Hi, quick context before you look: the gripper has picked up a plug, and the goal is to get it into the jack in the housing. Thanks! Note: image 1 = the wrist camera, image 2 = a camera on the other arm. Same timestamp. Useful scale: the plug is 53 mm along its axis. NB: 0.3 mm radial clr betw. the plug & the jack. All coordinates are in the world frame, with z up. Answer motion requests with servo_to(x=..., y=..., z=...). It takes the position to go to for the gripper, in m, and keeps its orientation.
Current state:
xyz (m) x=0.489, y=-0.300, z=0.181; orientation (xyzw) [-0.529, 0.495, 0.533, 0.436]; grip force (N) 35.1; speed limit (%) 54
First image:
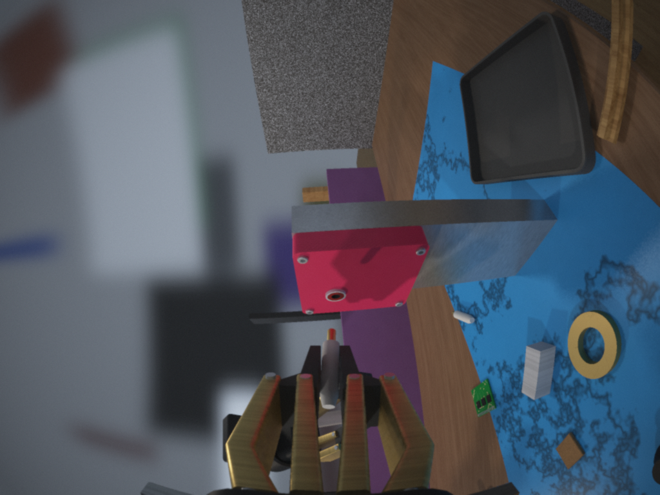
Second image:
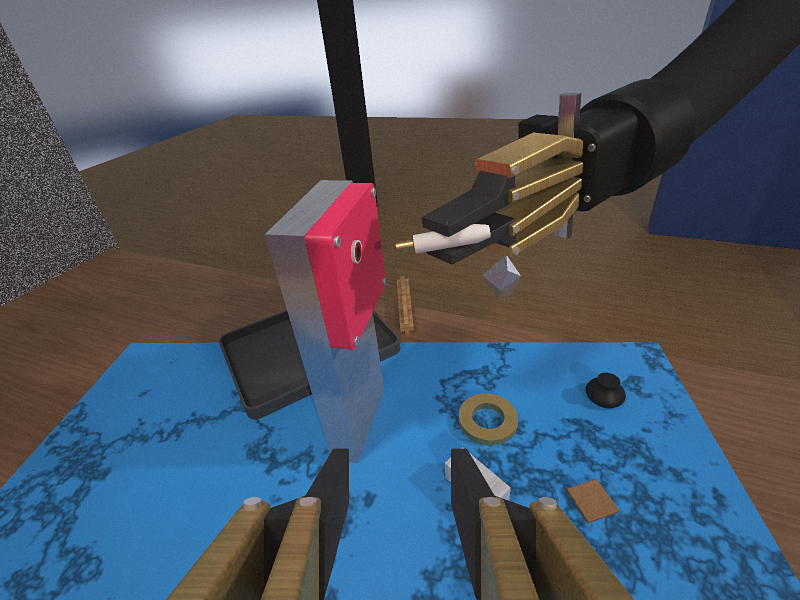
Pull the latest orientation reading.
[-0.529, 0.495, 0.533, 0.436]
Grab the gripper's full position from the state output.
x=0.489, y=-0.300, z=0.181
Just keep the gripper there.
servo_to(x=0.489, y=-0.300, z=0.181)
